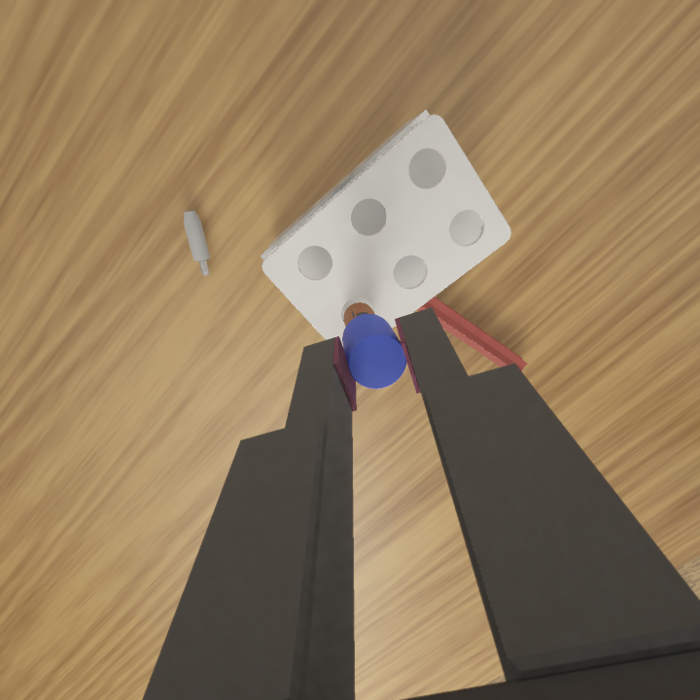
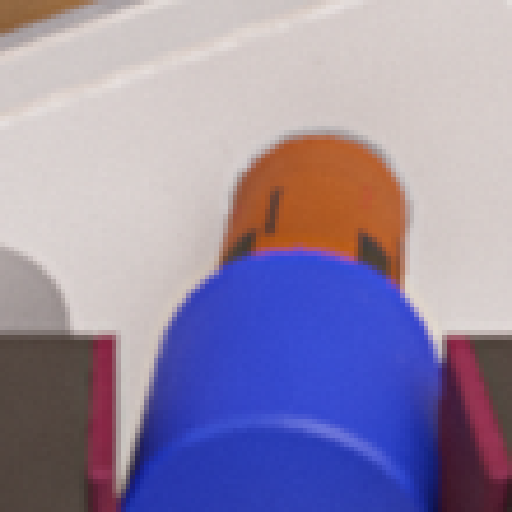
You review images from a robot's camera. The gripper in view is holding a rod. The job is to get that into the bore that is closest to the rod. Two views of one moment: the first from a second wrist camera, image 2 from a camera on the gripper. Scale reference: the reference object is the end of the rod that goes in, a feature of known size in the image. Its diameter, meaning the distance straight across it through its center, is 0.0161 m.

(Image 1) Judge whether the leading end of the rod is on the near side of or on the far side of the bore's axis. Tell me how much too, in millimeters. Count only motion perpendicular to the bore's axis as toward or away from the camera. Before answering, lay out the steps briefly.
Image 1: tip at x=358, y=316, bore at x=357, y=313
Image 2: tip at x=319, y=210, bore at x=318, y=215
Let g be the gap along the axis, d the offset away from image 1's camera, and s the offset to the right in image 1
s ≈ 0.1 mm
In image 1 it looks 1.8 mm out along the axis: 0.32 g + 0.95 d = 1.8
In image 2 it looks -0.4 mm out along the axis: 0.36 g - 0.91 d - 0.21 s = -0.4
Solving: g = 2.0 mm, d = 1.2 mm
Answer: 1.2 mm to the far side
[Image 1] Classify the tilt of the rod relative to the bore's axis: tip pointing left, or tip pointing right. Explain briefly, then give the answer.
Tip at x=358, y=316
50 mm back along its center line: x=373, y=351
If it were straight, that would be at x=366, y=357
The difference has a component of 8.0 px right
At about 2.49 px/mm, that's 8.0 / 2.49 = 3.2 mm
Its rear end leans asin(3.2 / 50) = 4° that way, so its tip points left
Answer: Left
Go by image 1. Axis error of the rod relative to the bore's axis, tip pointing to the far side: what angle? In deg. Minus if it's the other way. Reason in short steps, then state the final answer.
If it were straight, the rod would be seen about 19° from end-on
It's seen about 17° from end-on
Its rear end leans 19 - 17 = 2° to the near side, so its tip points to the far side
Answer: 2
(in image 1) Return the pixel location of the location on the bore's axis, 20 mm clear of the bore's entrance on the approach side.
x=360, y=326
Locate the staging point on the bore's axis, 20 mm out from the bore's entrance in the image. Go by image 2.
x=322, y=301
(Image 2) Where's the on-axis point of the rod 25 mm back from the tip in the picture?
x=304, y=329
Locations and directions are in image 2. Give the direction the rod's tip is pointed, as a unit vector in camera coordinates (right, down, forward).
[0.12, -0.49, 0.87]
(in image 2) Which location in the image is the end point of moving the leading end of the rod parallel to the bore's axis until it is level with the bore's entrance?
x=319, y=203
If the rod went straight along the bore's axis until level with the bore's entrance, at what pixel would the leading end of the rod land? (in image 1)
x=358, y=315
